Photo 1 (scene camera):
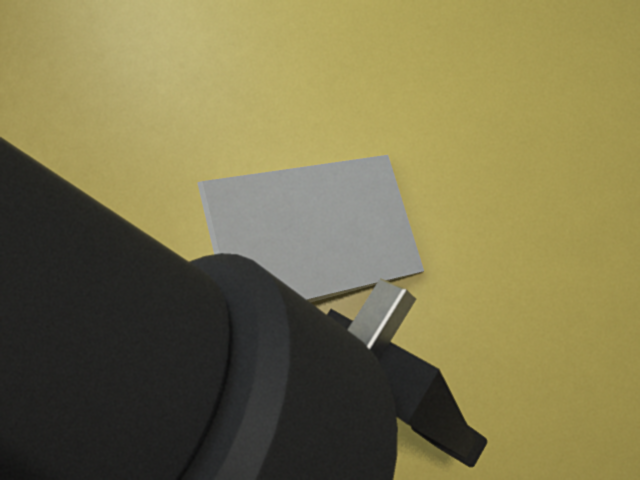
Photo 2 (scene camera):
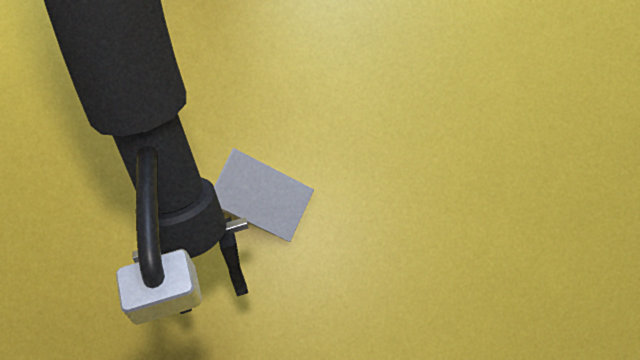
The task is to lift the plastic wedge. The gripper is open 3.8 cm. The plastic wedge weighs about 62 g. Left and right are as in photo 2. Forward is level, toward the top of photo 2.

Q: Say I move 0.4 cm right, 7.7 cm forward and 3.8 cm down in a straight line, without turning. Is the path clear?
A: No
